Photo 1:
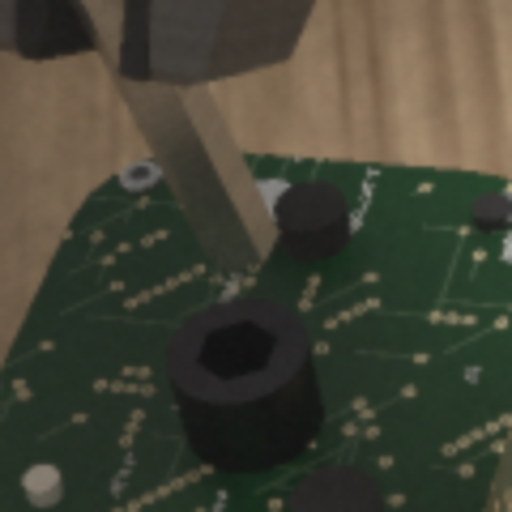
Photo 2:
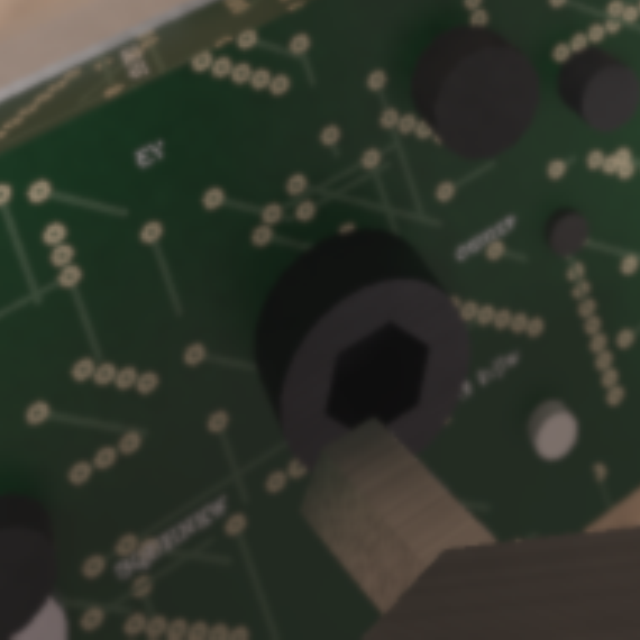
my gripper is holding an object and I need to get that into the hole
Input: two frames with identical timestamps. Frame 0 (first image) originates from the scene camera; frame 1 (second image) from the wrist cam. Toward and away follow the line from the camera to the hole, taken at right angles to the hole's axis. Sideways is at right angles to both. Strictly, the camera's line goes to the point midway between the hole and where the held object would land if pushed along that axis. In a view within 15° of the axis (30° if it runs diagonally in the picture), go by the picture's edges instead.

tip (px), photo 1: (243, 245)
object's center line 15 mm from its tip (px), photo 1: (185, 133)
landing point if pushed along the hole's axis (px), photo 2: (316, 402)
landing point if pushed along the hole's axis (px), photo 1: (260, 319)

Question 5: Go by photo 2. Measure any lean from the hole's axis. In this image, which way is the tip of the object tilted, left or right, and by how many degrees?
Left, 9.0 degrees

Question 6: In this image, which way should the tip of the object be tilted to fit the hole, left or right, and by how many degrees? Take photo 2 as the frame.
Right, 9.0 degrees
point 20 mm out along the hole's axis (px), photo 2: (475, 552)

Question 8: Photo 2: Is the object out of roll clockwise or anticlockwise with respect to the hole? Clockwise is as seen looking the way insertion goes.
clockwise

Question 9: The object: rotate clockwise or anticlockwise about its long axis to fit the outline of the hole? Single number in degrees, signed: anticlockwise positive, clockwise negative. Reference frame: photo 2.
9.4
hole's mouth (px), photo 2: (378, 379)
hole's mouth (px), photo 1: (237, 350)

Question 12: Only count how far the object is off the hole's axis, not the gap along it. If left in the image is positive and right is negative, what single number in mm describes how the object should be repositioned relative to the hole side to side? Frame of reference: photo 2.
-3.7 mm

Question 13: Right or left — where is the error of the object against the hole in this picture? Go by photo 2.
Left
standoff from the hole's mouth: 8.9 mm

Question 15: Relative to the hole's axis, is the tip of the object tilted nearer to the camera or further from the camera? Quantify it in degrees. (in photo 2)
nearer, 6.6°
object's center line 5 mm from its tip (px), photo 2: (389, 518)
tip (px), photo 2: (351, 475)
